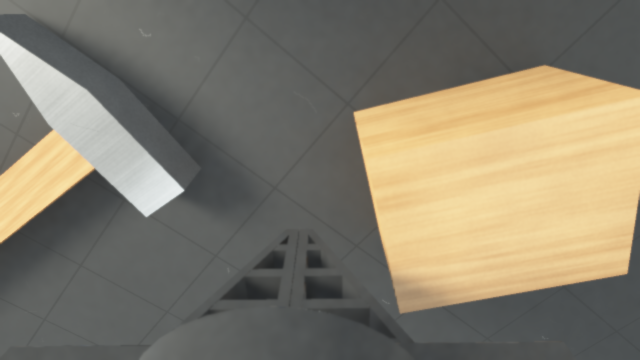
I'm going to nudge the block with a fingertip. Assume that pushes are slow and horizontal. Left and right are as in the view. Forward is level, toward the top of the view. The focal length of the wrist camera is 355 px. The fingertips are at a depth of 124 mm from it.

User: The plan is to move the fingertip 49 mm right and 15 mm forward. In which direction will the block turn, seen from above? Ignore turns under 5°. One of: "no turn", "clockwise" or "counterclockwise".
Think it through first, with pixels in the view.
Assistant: The push goes from (300, 243) to (448, 208).
In the view, it goes mostly right.
The center of mass is at (475, 184). Projected to the push's height, it's at (485, 196).
The push's line passes through the center of mass.
Pushing right, through the center of mass, slides it with almost no turn.
Answer: no turn
